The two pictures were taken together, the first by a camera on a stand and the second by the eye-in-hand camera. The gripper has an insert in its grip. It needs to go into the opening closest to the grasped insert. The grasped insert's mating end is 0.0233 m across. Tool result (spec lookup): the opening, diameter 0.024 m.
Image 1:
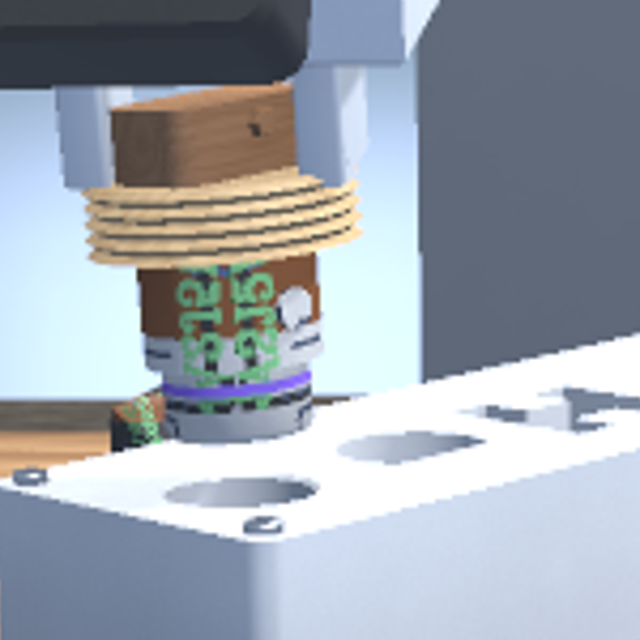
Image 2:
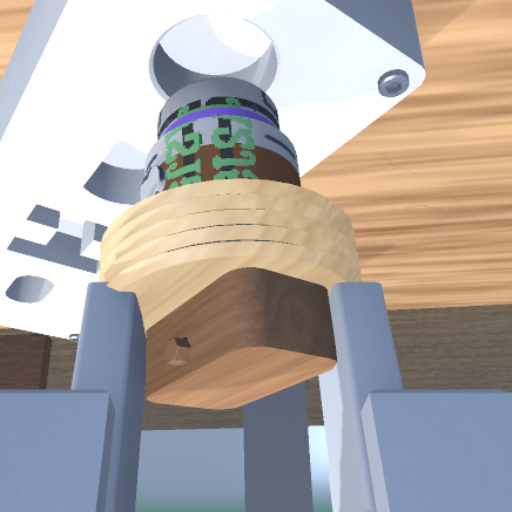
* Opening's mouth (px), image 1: (239, 489)
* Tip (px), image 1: (240, 429)
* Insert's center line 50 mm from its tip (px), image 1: (214, 113)
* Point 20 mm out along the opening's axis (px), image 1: (235, 364)
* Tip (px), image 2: (217, 121)
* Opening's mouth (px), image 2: (215, 71)
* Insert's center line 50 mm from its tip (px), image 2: (235, 367)
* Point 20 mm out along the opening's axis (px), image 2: (215, 155)
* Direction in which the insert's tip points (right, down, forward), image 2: [-0.05, -0.92, 0.39]
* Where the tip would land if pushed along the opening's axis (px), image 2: (217, 86)
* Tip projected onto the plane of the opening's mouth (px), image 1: (241, 483)
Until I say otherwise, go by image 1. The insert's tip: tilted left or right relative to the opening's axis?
Right
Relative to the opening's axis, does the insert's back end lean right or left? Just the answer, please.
Left
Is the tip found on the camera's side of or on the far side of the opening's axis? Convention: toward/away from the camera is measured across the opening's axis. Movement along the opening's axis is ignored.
Far side
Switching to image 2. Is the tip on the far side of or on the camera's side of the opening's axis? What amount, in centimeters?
Far side, 0.4 cm
